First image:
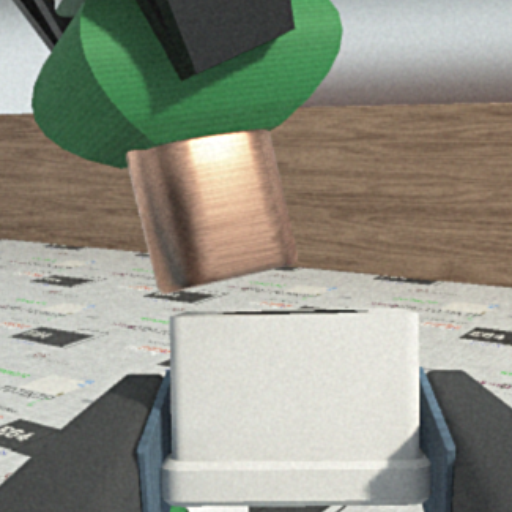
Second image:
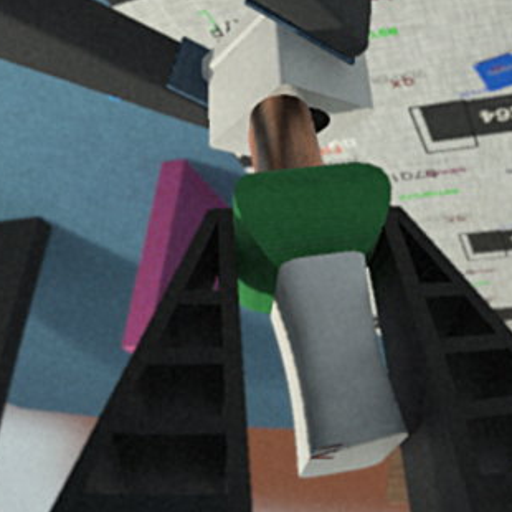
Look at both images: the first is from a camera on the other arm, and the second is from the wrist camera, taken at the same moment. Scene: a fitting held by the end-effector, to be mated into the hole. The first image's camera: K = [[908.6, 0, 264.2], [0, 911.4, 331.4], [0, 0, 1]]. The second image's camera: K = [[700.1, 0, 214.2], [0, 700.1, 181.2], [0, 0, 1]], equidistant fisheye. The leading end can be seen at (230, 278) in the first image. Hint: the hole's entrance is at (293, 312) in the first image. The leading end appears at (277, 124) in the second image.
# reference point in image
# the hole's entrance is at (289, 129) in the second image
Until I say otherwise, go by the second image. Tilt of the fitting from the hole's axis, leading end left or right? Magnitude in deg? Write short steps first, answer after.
Leading end at (277, 124)
50 mm back along its center line: (328, 354)
If it were straight, that would be at (292, 370)
The difference has a component of 36.1 px right
At about 5.72 px/mm, that's 36.1 / 5.72 = 6.3 mm
Its tail end leans asin(6.3 / 50) = 7° that way, so its leading end points left
Answer: left, 7°
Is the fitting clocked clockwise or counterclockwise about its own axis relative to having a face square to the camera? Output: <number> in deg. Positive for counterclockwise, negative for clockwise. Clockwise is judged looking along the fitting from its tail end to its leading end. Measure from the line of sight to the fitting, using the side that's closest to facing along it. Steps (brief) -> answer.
Across its leading end, its midline runs from (249, 126) to (305, 121)
Square to the camera, that would run from (250, 130) to (305, 117)
So it's rolled about 12° clockwise
Answer: -12
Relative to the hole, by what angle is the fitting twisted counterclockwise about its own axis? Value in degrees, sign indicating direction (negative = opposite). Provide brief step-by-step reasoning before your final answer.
Across its leading end, its midline runs from (249, 126) to (305, 121)
Matched to the hole, that would run from (253, 118) to (300, 130)
So it's rolled about 28° counterclockwise
Answer: 28
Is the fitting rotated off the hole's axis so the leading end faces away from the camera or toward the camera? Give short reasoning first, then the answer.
If it were straight, the fitting would be seen about 62° from end-on
It's seen about 52° from end-on
Its tail end leans 62 - 52 = 10° toward the camera, so its leading end points away from the camera
Answer: away
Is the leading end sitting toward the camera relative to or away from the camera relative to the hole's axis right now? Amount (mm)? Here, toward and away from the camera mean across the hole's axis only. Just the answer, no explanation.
toward, 11.7 mm
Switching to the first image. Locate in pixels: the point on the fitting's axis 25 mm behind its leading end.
(185, 87)
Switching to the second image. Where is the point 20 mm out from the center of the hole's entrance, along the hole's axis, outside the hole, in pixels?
(296, 213)
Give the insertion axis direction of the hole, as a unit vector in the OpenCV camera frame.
[-0.02, -0.92, 0.40]
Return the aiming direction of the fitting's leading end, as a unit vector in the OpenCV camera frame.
[-0.13, -0.82, 0.56]
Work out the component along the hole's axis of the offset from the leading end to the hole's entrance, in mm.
4.7 mm
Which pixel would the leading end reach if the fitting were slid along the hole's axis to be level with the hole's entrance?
(276, 104)
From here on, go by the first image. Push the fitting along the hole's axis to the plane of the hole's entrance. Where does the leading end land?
(231, 315)
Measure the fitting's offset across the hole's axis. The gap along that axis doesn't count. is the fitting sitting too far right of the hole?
no
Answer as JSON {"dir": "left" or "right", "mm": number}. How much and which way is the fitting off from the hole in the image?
{"dir": "left", "mm": 8.3}
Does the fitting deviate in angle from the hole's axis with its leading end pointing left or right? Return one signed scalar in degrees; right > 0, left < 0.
12
